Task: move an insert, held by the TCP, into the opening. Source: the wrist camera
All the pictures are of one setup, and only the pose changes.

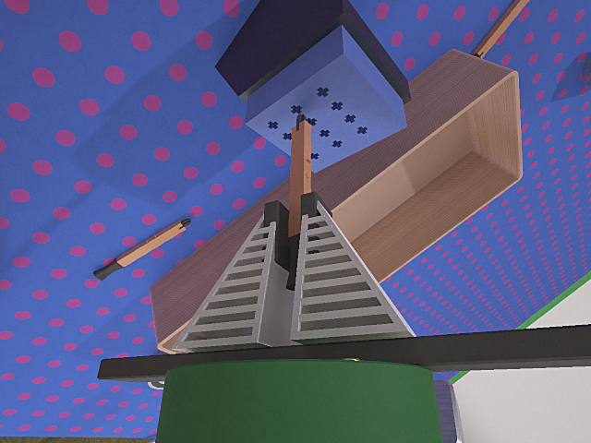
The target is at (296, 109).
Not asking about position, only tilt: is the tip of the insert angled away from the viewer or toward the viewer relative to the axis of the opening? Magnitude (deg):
away, 1°
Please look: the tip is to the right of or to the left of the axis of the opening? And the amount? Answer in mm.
right, 1.9 mm
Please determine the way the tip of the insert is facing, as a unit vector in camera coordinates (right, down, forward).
[0.02, -0.89, 0.46]

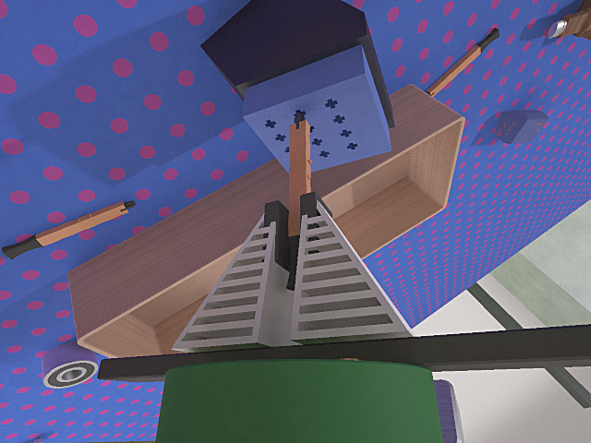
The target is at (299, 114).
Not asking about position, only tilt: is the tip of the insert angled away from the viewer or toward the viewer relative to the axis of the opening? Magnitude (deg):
0°
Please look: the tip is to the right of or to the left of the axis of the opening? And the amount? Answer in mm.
0.0 mm
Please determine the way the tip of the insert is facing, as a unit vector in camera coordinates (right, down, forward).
[0.00, -0.89, 0.45]

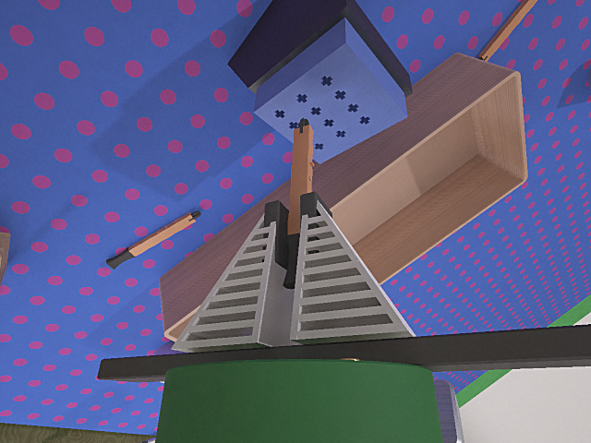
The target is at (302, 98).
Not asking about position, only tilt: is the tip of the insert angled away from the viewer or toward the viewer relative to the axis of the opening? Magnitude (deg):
away, 1°
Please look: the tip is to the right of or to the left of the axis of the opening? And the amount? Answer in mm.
right, 1.2 mm
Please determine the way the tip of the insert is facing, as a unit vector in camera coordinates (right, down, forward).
[0.04, -0.86, 0.51]

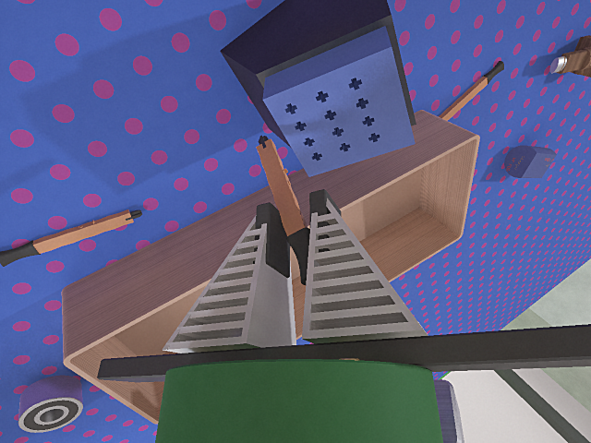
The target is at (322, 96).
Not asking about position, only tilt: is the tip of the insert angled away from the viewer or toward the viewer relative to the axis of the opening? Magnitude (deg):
away, 3°
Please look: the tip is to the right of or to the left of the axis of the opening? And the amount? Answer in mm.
left, 21.6 mm
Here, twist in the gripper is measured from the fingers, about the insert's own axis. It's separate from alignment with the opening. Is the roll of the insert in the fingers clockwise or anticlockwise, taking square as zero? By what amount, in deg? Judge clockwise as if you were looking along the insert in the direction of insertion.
clockwise, 1°
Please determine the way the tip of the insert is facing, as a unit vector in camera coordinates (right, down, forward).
[-0.28, -0.75, 0.60]

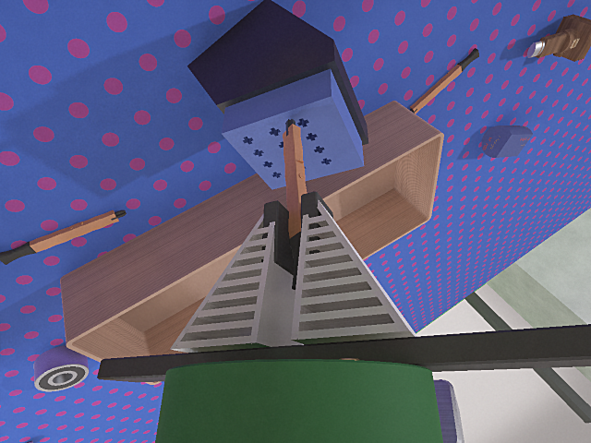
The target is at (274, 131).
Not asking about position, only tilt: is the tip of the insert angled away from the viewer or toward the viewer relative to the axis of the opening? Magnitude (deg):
away, 3°
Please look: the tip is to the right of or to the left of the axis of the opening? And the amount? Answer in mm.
right, 5.9 mm
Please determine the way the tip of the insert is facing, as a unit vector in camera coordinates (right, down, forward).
[-0.07, -0.86, 0.51]

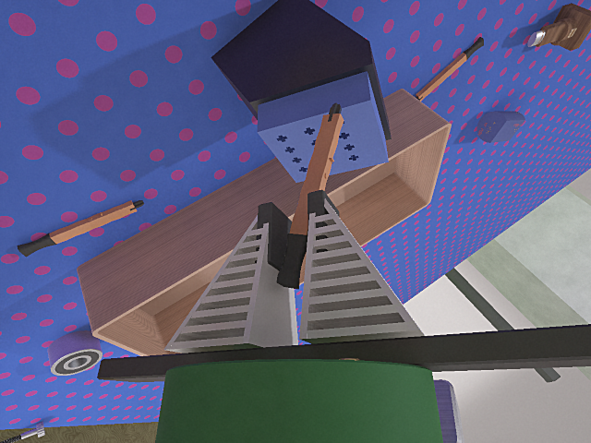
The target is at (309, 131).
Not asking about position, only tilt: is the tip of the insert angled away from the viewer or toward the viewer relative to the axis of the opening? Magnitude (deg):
toward, 3°
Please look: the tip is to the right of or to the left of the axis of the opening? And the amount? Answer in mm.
right, 10.9 mm
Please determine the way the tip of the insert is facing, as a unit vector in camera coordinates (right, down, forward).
[0.26, -0.91, 0.32]

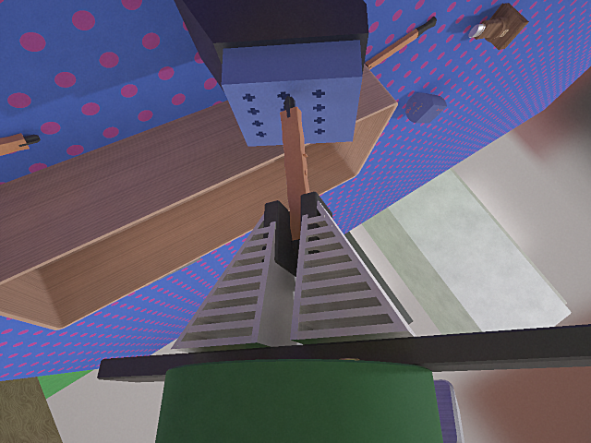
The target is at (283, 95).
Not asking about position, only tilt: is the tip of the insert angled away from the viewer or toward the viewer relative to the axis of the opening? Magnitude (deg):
toward, 1°
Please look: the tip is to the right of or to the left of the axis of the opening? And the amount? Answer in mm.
right, 1.9 mm
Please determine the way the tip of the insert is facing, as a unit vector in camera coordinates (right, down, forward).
[-0.09, -0.97, 0.24]
